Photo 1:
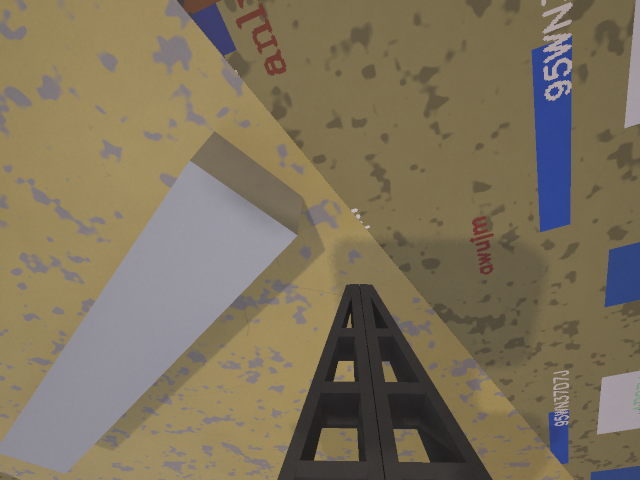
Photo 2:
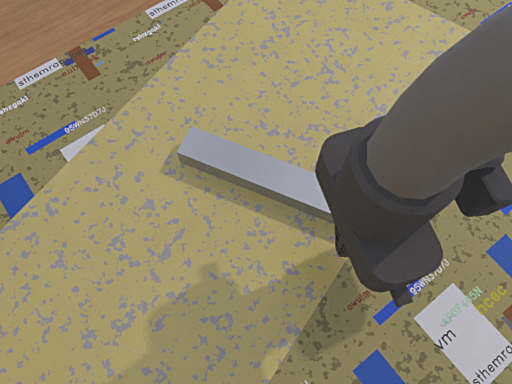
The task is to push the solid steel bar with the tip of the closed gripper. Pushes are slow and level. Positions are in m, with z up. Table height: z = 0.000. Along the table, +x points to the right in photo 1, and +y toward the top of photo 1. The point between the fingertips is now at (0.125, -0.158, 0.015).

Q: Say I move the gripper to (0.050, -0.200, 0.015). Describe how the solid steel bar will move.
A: It slides along with almost no turn.
